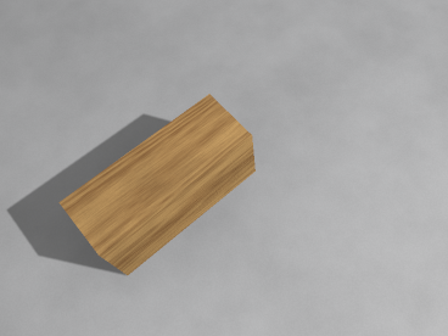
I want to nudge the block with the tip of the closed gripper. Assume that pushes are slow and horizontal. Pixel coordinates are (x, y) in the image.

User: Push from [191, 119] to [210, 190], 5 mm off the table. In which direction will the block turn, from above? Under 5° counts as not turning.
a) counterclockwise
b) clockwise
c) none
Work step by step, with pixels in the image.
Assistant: In the image, it goes mostly down.
The center of mass is at [168, 185]. Projected to the push's height, it's at [174, 196].
The push's line passes right of the center of mass.
Pushing down, right of the center of mass, turns it clockwise.
Answer: b
